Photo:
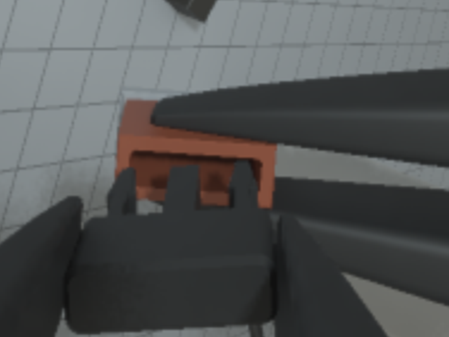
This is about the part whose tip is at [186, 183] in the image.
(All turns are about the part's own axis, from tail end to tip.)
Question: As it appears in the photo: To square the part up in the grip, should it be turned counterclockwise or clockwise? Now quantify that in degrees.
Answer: Clockwise, 8 degrees

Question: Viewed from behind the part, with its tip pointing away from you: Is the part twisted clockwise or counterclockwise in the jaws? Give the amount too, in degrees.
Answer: Counterclockwise, 8 degrees

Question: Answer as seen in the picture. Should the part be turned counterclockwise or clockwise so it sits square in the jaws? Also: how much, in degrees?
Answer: Clockwise, 8 degrees

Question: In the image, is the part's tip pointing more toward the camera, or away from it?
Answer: Away
